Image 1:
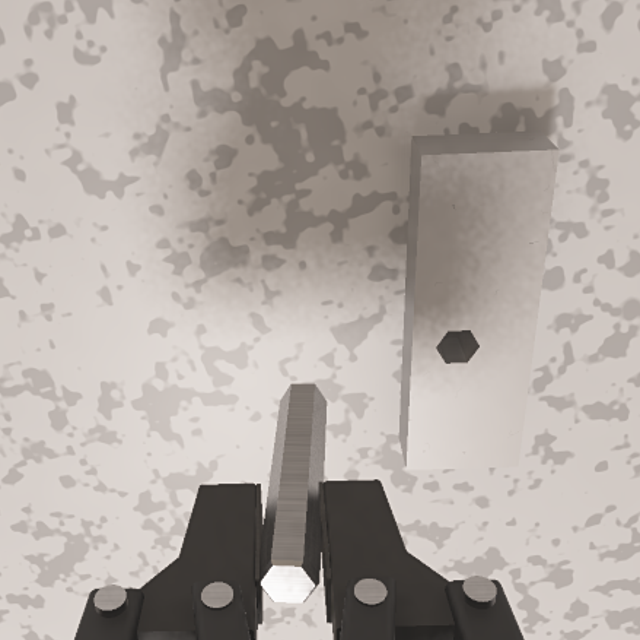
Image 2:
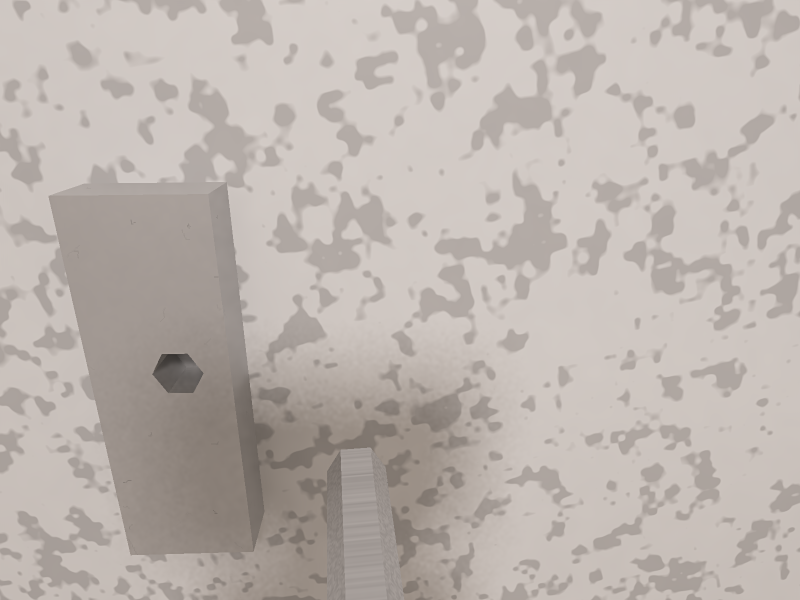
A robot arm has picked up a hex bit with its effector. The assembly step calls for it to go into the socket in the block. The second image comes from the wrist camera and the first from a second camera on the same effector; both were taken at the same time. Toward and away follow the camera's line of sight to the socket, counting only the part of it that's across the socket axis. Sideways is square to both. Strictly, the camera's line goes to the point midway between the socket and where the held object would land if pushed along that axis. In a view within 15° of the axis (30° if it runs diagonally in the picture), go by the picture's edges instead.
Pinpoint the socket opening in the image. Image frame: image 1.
(457, 347)

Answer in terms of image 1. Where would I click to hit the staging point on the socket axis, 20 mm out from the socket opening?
(477, 396)

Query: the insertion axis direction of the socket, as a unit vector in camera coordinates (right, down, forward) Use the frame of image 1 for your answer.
[0.01, -0.47, 0.88]

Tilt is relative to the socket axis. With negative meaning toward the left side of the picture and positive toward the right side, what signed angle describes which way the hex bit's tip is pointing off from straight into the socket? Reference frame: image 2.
-5.5°

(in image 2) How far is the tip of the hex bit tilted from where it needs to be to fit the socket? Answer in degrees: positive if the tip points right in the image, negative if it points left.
-5.5°

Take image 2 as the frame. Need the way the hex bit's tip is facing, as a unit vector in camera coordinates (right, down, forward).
[-0.12, -0.40, 0.91]

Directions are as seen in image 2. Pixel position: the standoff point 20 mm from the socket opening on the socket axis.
(138, 430)

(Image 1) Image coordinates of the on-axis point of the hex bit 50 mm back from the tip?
(288, 579)

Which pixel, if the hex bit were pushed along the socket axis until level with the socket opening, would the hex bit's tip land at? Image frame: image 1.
(299, 335)

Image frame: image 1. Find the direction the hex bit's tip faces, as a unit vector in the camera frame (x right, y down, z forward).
[0.10, -0.43, 0.90]

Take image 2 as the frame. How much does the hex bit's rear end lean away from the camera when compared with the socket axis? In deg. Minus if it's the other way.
0.6

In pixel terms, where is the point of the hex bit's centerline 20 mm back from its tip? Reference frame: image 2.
(363, 566)

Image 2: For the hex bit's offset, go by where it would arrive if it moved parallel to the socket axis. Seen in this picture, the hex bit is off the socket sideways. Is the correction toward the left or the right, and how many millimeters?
Toward the left, 36.0 mm

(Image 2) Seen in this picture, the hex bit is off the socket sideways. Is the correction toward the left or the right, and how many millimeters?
Toward the left, 36.0 mm

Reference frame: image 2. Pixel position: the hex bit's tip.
(356, 466)

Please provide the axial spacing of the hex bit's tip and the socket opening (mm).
25.4 mm

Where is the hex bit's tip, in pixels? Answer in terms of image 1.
(303, 399)

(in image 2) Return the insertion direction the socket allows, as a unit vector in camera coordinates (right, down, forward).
[-0.03, -0.36, 0.93]

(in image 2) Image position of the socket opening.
(177, 373)

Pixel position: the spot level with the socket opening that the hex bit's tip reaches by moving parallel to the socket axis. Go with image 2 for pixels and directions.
(361, 389)

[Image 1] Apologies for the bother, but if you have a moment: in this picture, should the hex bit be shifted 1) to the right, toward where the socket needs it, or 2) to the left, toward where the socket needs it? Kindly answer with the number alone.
1

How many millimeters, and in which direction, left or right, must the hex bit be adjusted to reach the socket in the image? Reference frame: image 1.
35.3 mm, right
